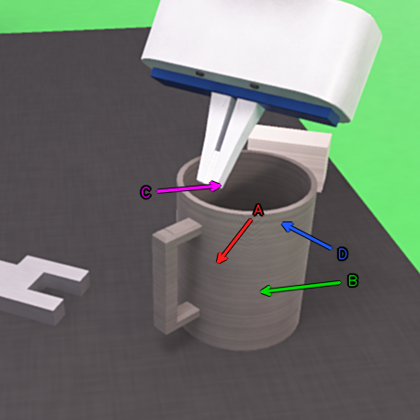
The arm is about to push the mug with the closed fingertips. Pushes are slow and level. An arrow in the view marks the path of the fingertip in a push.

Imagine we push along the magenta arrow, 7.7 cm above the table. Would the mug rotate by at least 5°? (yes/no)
yes
